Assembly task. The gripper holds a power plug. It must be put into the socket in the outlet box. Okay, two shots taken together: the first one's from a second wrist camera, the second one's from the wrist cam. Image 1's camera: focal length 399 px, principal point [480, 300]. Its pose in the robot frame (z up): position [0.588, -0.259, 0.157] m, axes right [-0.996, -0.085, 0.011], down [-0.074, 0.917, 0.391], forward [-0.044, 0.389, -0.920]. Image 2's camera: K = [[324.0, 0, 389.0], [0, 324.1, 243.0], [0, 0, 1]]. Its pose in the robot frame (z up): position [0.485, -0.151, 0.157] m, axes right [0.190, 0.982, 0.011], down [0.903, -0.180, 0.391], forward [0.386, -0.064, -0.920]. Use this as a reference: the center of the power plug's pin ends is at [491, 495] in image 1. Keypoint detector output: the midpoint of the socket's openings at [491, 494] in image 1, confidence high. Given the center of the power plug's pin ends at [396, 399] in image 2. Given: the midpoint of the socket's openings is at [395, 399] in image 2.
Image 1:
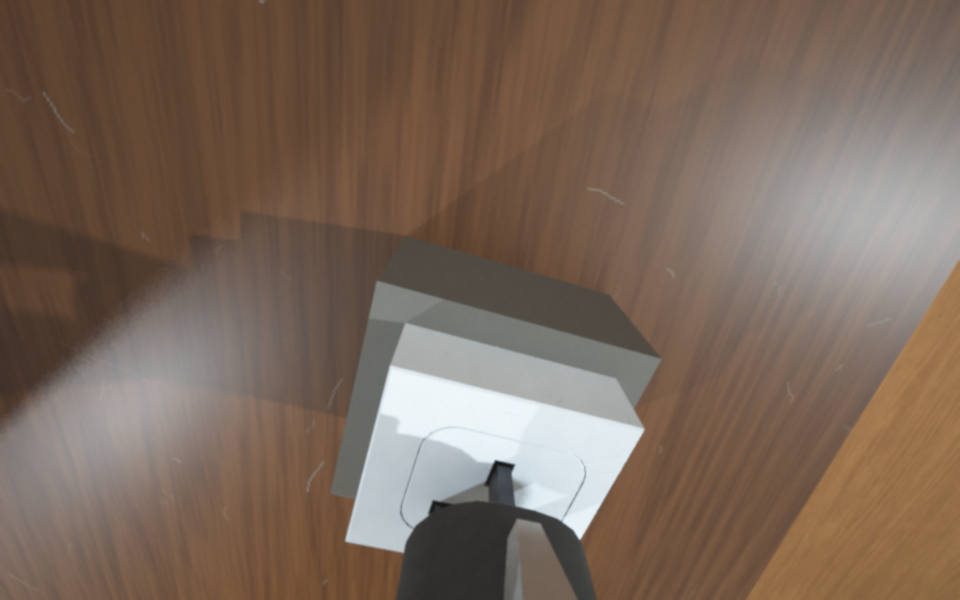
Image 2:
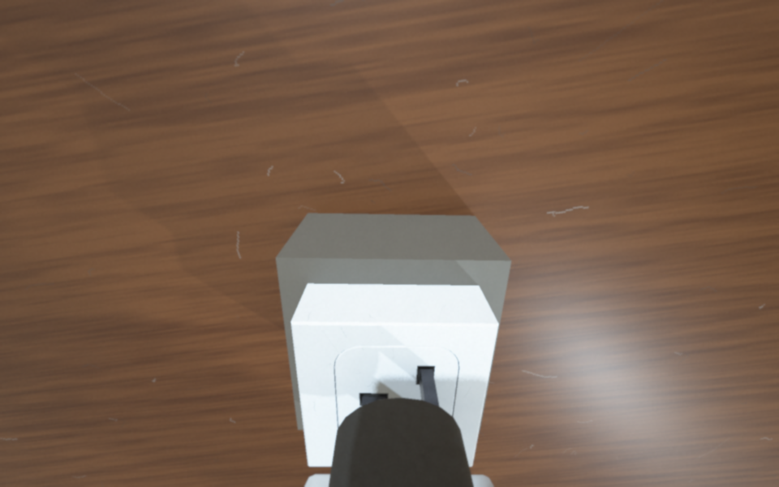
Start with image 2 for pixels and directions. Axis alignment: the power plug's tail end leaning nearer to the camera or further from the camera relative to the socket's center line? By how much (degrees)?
0.0°
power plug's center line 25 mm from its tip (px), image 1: [495, 590]
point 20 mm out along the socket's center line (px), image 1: [494, 566]
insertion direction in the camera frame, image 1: [-0.01, -0.39, 0.92]
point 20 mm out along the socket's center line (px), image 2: [397, 457]
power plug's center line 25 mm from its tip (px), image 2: [398, 476]
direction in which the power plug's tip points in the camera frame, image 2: [-0.01, -0.39, 0.92]
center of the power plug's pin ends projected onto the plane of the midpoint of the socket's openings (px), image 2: [396, 399]
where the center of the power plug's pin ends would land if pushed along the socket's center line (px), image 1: [491, 494]
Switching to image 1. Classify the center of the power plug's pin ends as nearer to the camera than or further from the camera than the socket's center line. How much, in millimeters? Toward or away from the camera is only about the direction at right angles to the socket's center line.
further, 0.1 mm
